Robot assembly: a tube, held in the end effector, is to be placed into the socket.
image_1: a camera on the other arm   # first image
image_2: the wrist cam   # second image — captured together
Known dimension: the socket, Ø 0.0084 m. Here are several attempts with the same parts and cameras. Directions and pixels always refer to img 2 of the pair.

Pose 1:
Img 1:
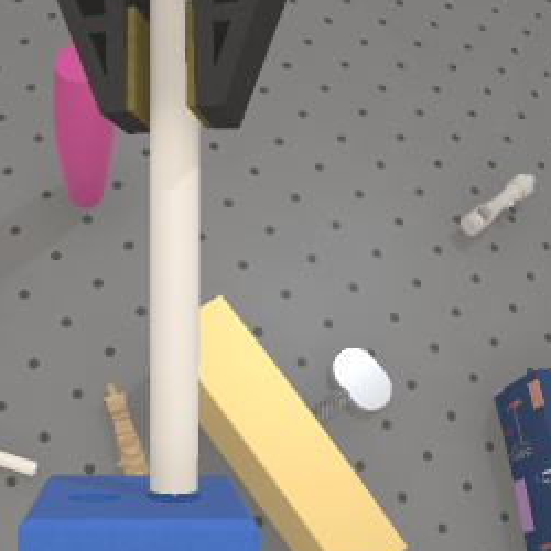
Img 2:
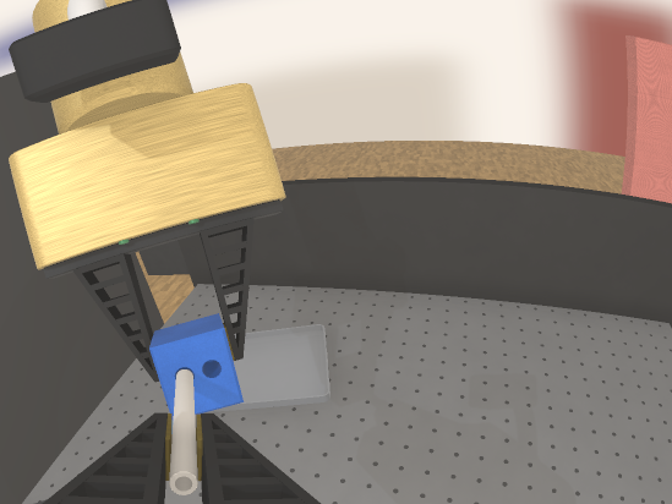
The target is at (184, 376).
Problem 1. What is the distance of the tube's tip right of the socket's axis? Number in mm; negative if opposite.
0.0
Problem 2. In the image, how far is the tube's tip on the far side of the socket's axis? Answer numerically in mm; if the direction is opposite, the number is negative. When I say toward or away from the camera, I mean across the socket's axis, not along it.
0.0
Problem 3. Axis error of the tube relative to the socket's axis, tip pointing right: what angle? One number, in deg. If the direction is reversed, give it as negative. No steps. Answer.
0
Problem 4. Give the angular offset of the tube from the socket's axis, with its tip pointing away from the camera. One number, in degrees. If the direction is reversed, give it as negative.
0

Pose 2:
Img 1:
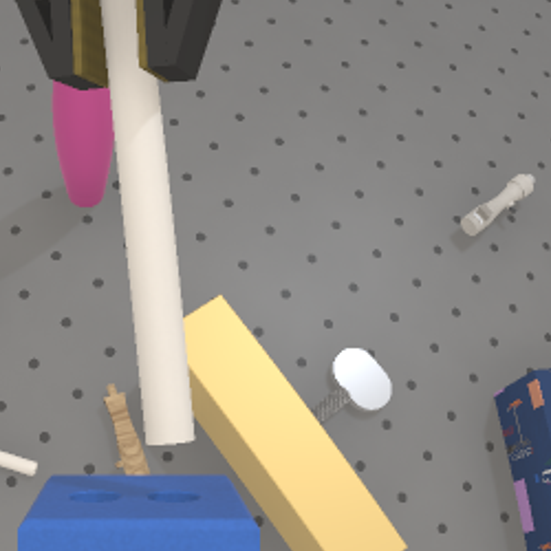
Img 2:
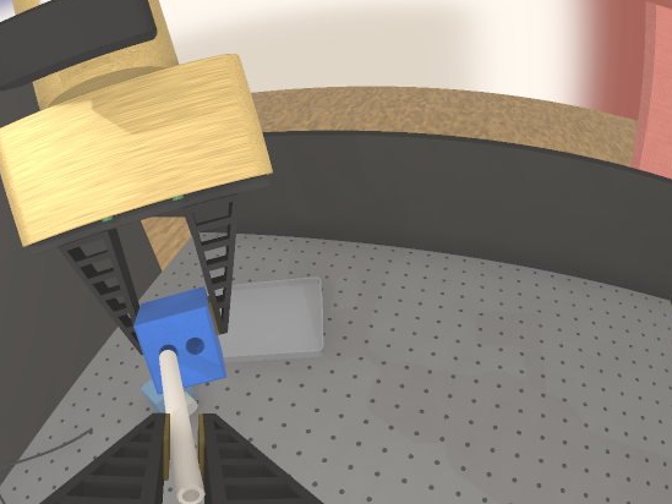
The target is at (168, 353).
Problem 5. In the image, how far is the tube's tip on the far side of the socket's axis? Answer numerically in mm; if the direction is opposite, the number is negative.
-1.8
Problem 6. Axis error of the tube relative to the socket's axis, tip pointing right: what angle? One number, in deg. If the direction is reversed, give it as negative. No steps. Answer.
-6
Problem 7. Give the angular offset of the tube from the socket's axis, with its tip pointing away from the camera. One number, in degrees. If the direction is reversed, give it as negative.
-1

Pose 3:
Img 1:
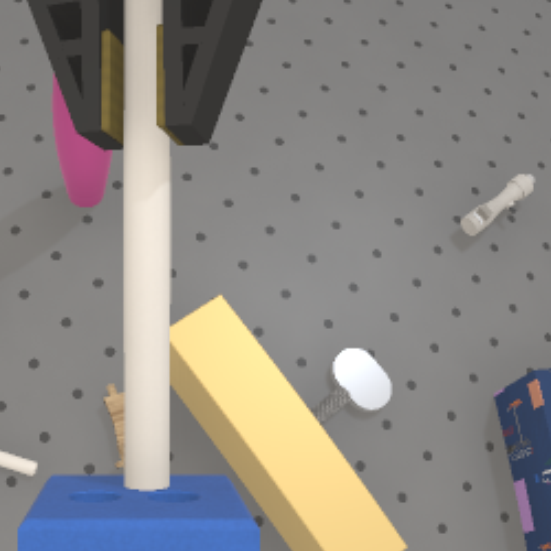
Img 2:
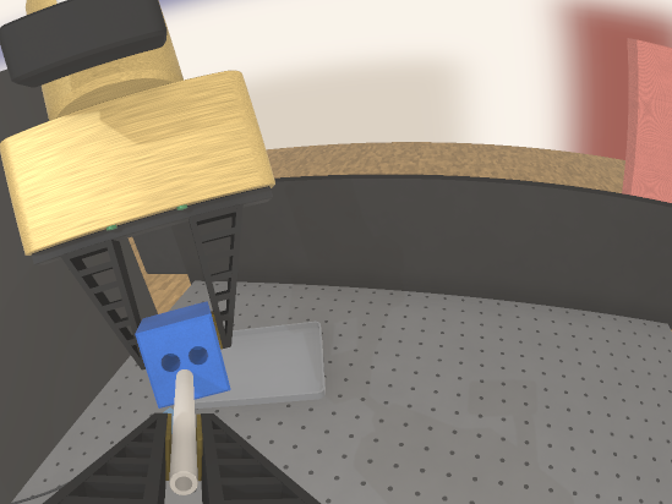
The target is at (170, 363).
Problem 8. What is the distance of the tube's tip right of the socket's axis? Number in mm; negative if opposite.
6.5
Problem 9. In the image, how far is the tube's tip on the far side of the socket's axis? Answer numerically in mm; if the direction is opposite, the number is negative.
6.2
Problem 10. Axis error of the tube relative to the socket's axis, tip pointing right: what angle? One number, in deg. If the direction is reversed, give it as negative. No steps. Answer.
0
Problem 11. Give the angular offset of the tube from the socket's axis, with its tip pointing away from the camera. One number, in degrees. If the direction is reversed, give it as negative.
0

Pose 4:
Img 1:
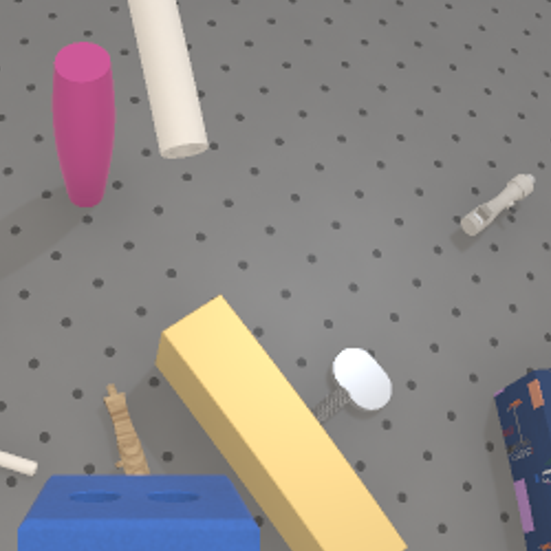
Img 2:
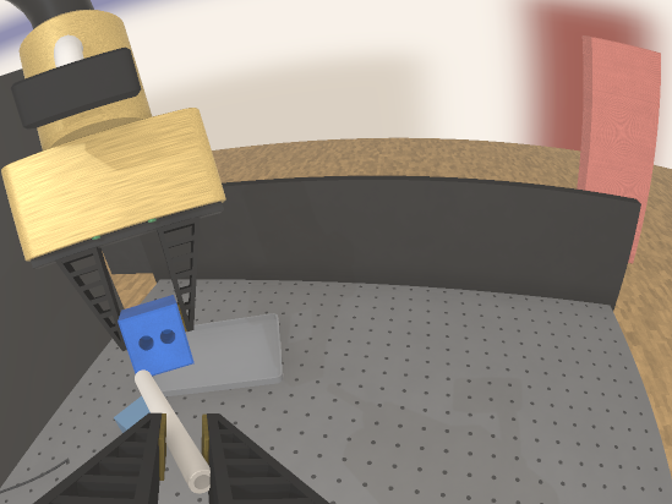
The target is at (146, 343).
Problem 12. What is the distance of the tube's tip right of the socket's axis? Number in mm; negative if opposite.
-1.3
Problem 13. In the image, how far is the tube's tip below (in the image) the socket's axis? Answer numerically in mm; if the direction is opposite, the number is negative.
1.4
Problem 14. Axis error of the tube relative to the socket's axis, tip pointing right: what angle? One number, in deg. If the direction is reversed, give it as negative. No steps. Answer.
-11

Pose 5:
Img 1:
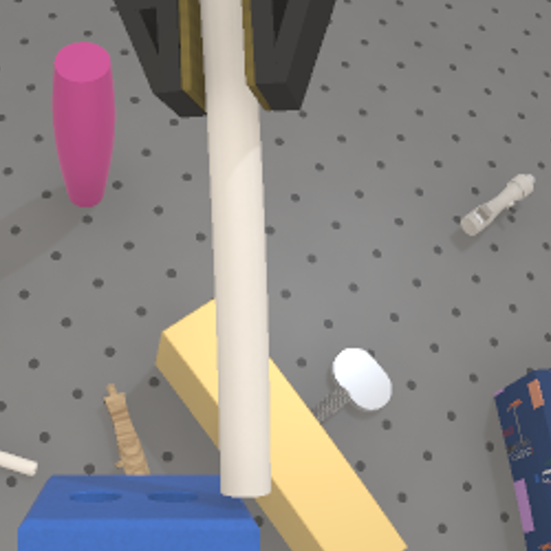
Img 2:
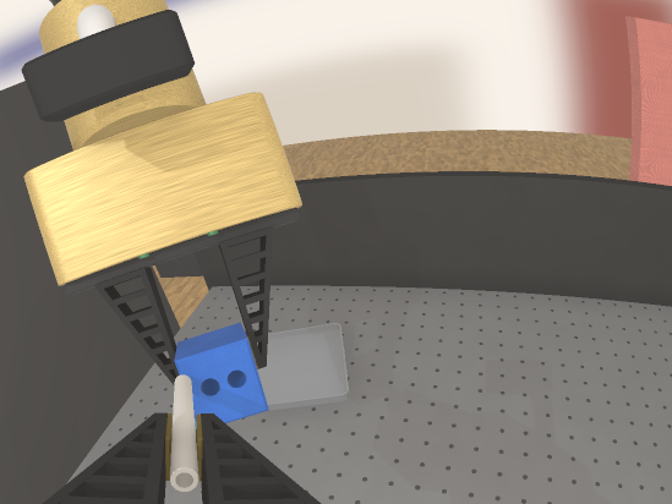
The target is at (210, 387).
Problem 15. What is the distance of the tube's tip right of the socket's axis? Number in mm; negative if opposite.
-12.2
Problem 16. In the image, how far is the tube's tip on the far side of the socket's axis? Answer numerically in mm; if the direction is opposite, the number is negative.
-3.0
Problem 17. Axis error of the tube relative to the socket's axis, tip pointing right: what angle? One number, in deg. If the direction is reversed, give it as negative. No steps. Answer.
-2
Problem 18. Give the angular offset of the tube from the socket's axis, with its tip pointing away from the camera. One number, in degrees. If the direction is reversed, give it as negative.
2
